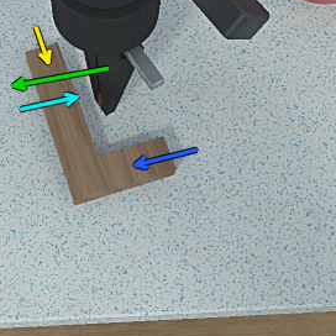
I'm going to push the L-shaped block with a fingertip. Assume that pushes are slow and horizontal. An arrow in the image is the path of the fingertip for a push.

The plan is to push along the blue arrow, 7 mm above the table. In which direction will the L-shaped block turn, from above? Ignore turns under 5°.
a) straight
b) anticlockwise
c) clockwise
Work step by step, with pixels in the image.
The push goes from (196, 149) to (135, 165).
In the image, it goes mostly left.
The center of mass is at (85, 133).
The push's line passes below the center of mass.
Pushing left, below the center of mass, turns it clockwise.
Answer: c
